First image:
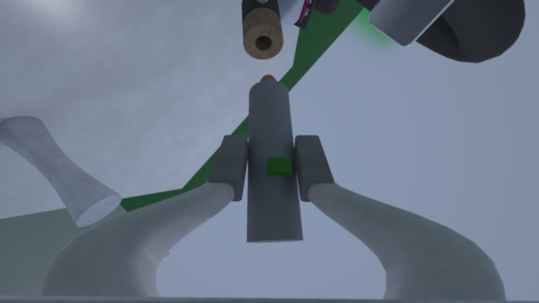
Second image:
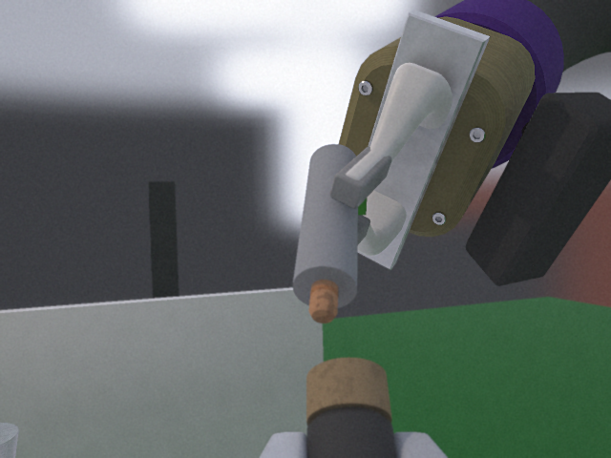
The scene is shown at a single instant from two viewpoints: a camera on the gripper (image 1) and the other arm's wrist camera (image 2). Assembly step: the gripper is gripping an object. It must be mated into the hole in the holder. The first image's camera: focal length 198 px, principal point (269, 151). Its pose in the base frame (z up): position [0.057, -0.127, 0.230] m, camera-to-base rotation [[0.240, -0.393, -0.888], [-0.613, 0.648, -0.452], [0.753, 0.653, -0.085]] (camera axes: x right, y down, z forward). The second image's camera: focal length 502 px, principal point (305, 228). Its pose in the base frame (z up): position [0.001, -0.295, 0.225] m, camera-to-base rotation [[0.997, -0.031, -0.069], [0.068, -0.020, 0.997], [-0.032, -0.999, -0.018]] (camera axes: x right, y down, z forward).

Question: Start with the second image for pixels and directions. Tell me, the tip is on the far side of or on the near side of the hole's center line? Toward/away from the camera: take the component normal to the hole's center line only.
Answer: Near side
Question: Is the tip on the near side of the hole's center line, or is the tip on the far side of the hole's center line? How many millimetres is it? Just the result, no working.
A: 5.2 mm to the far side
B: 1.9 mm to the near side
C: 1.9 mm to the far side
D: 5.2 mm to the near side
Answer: B
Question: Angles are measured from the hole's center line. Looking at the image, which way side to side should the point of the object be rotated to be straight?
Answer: Right
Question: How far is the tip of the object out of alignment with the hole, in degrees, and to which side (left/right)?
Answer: 5 degrees, left
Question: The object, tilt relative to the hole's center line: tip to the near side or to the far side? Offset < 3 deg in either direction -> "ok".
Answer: Near side
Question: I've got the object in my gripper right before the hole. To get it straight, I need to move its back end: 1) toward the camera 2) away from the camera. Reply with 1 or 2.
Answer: 1
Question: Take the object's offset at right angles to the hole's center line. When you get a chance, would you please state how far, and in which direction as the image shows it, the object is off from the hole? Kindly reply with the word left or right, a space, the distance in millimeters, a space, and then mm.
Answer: left 4.5 mm
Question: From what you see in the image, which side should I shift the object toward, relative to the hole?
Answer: The right
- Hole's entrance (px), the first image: (263, 43)
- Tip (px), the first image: (268, 79)
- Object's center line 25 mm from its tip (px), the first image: (270, 131)
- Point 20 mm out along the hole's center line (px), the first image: (267, 82)
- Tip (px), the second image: (322, 316)
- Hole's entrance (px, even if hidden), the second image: (346, 378)
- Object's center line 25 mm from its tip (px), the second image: (328, 241)
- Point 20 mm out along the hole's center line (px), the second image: (341, 300)
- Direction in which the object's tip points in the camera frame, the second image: [-0.08, 0.66, -0.74]
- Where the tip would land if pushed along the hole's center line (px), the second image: (324, 374)
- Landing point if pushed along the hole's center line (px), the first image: (265, 53)
